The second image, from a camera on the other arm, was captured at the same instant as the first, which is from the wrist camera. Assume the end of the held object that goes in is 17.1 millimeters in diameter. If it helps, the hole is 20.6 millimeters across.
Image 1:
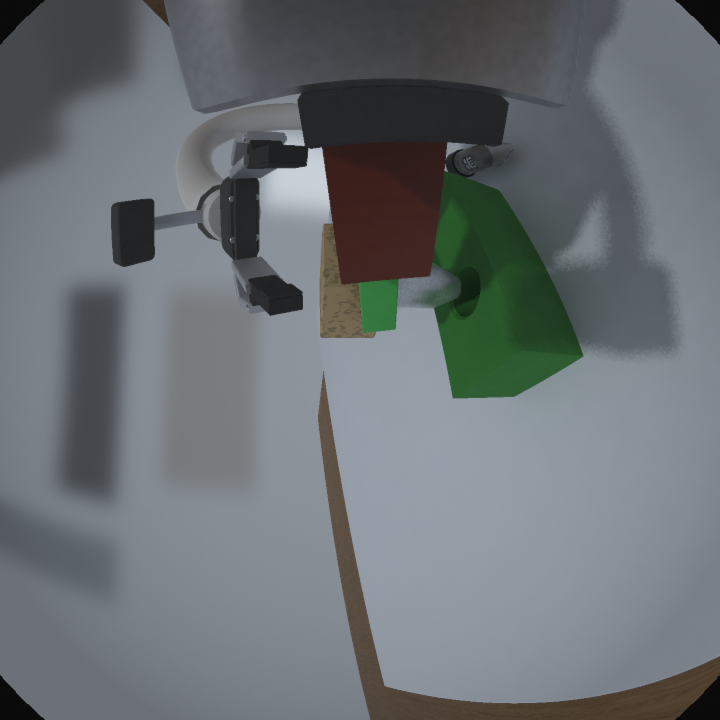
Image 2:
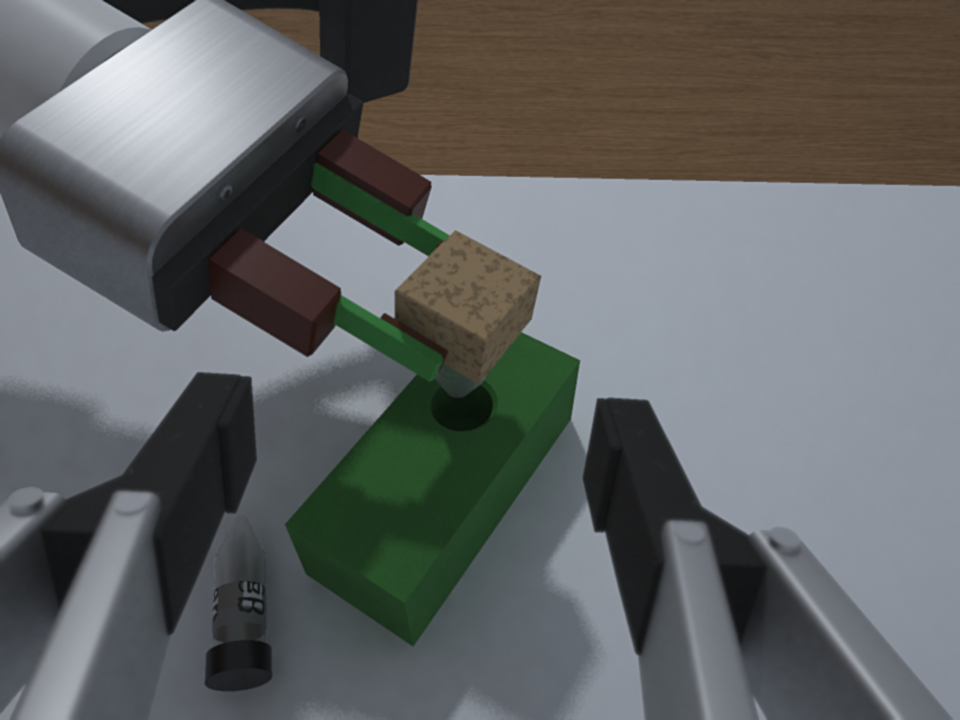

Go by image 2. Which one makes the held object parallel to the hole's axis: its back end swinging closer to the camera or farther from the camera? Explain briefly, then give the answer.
Tip at (457, 387)
50 mm back along its center line: (469, 284)
If it were straight, that would be at (452, 277)
The difference has a component of 7.1 px closer to the camera
At about 2.63 px/mm, that's 7.1 / 2.63 = 2.7 mm
Its back end leans asin(2.7 / 50) = 3° that way, so its tip points farther from the camera
So: Farther
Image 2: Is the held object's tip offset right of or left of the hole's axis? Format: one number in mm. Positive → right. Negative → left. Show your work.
Tip at (457, 387), hole at (461, 402)
Gap along the axis ≈ 5.2 mm
Pushed straight in, it lands at (457, 396)
Its miss has a component of 3.6 px left
Scale that way ≈ 3.05 px/mm
Offset = 3.6 / 3.05 = 1.2 mm
So: -1.2
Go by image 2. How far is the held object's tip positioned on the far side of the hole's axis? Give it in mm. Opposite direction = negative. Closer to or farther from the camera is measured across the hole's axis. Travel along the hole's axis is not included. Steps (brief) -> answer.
Image 2: tip at (457, 387), hole at (461, 402)
Image 1: tip at (456, 288), hole at (463, 290)
Let g be the gap along the axis, d the offset away from image 2's camera, and s the offset to the right in image 2
s ≈ -1.2 mm
In image 2 it looks 5.1 mm out along the axis: 0.58 g + 0.81 d = 5.1
In image 1 it looks 2.9 mm out along the axis: 0.84 g - 0.53 d + 0.11 s = 2.9
Solving: g = 5.2 mm, d = 2.6 mm
So: 2.6
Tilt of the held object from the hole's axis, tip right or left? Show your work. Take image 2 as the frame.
Tip at (457, 387)
50 mm back along its center line: (469, 284)
If it were straight, that would be at (452, 277)
The difference has a component of 16.0 px right
At about 3.67 px/mm, that's 16.0 / 3.67 = 4.4 mm
Its back end leans asin(4.4 / 50) = 5° that way, so its tip points left
So: Left
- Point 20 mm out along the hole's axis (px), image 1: (418, 283)
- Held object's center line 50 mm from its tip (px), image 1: (324, 281)
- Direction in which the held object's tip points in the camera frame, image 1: [0.99, -0.01, 0.16]
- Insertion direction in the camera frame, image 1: [0.97, 0.04, 0.25]
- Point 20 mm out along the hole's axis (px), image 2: (460, 364)
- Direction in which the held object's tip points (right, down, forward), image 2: [-0.09, 0.58, 0.81]
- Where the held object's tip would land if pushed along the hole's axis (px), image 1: (467, 290)
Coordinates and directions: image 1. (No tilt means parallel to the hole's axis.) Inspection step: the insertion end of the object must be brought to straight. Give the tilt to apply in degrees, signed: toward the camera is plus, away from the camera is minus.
-4°
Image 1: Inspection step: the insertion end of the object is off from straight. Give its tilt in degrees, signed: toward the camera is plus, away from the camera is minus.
4°
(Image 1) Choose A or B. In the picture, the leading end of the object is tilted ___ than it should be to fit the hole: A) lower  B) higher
B
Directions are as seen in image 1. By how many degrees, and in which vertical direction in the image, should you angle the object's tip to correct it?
4° down
